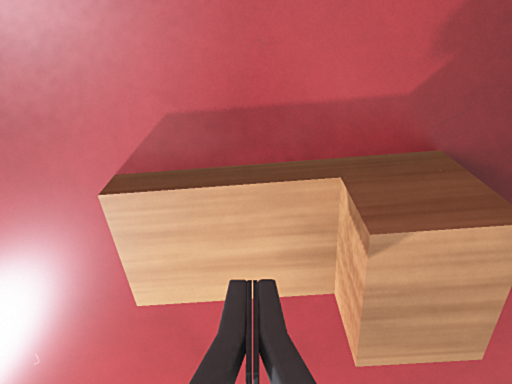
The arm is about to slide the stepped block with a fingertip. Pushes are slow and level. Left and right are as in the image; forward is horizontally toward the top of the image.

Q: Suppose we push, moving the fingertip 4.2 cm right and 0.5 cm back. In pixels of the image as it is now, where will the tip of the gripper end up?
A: [384, 302]

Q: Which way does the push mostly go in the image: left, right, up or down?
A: right

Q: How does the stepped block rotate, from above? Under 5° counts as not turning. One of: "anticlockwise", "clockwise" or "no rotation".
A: no rotation

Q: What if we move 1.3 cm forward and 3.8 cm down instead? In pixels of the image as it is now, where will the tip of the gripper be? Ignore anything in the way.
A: [252, 194]

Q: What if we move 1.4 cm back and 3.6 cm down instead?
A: [252, 253]

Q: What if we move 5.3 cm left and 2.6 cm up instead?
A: [32, 374]
